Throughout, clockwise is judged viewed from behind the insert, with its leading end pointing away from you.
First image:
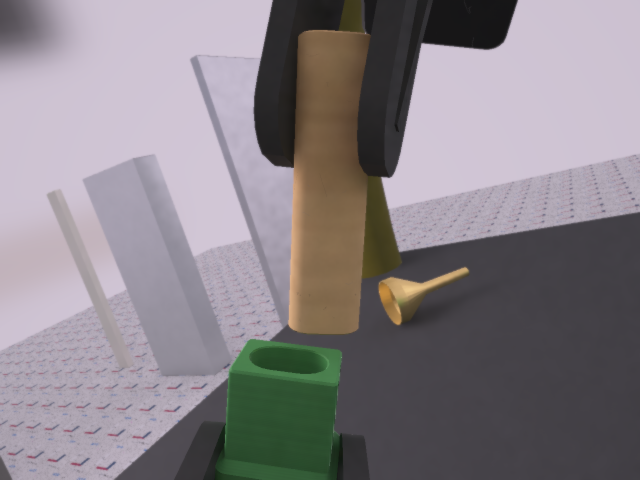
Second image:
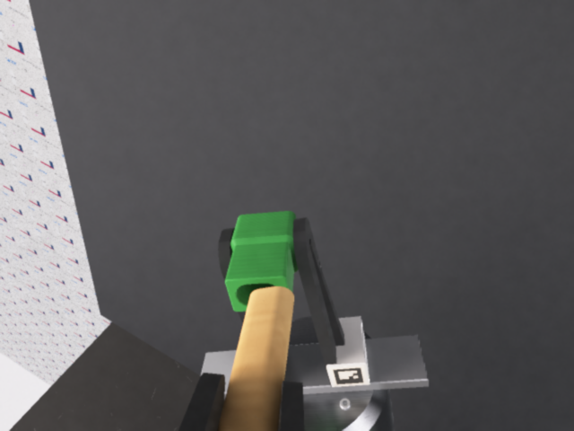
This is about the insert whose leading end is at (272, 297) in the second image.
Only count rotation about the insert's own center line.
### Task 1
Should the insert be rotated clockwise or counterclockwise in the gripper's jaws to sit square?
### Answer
Clockwise
